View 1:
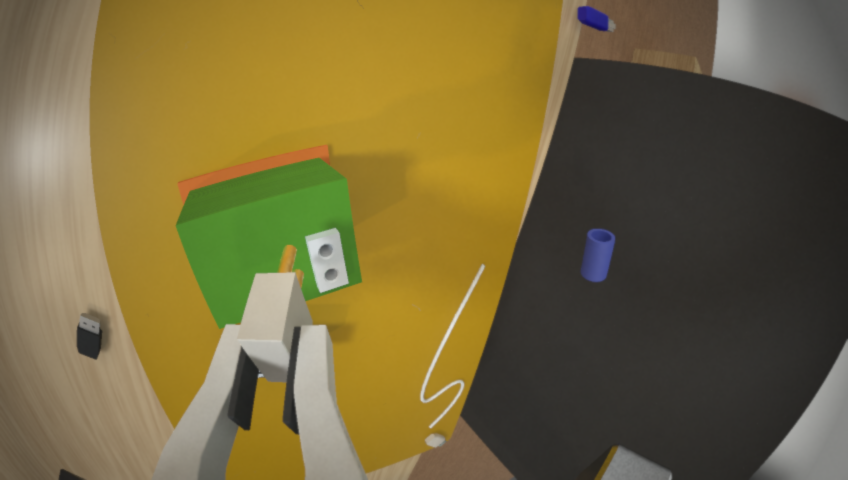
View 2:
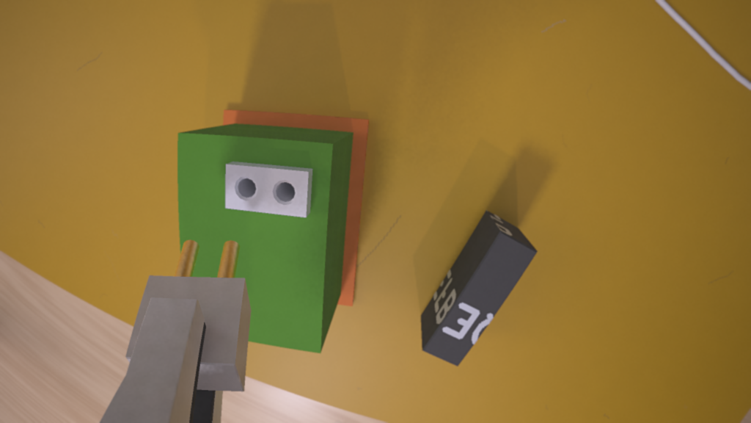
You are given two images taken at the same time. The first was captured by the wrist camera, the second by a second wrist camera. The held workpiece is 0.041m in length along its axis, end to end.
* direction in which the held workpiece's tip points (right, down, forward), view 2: [-0.11, -0.64, 0.76]
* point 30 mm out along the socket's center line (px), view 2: (223, 218)
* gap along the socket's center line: 12 mm
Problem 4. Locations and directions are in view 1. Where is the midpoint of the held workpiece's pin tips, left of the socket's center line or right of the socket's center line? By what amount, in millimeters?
left, 12 mm
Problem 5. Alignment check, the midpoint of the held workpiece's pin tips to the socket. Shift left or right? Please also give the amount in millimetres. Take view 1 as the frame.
right, 12 mm
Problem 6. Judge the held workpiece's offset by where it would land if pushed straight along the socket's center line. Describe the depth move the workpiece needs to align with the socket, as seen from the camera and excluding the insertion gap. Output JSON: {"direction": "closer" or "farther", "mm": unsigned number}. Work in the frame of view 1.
{"direction": "farther", "mm": 15}
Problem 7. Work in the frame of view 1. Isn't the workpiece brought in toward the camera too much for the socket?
Yes
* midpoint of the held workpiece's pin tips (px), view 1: (294, 262)
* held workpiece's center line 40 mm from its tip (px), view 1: (274, 360)
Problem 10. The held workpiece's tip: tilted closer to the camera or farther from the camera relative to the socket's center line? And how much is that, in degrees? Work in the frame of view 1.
closer, 8°
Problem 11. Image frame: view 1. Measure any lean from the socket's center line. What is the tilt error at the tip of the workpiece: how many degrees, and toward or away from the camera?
8° toward the camera
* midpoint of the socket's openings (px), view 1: (329, 263)
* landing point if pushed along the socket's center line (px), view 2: (227, 233)
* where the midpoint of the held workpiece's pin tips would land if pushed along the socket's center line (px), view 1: (288, 248)
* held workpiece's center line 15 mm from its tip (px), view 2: (202, 287)
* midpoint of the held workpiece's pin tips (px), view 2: (211, 246)
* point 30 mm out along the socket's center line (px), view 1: (354, 303)
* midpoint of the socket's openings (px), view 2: (265, 190)
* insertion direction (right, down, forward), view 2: [0.07, -0.25, 0.96]
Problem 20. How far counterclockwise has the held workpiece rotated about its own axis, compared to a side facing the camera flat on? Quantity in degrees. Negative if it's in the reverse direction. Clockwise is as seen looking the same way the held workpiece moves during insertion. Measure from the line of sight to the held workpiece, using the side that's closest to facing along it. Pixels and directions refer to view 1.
23
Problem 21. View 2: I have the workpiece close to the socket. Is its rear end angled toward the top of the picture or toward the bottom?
Bottom
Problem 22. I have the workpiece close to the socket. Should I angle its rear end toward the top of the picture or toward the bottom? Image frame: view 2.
Top
